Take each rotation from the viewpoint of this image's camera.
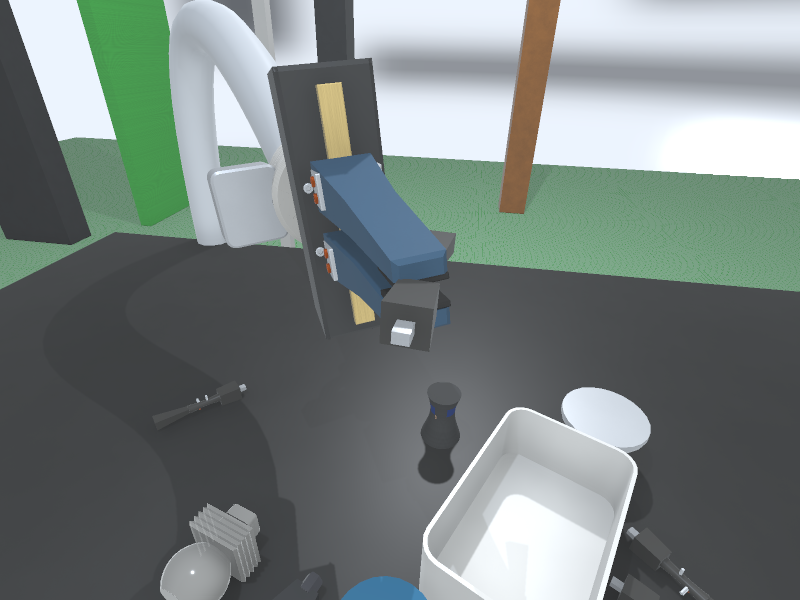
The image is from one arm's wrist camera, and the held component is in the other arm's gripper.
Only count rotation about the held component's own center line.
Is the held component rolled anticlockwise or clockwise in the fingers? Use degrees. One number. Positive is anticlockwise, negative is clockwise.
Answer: -9.1

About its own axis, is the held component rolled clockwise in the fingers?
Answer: Yes
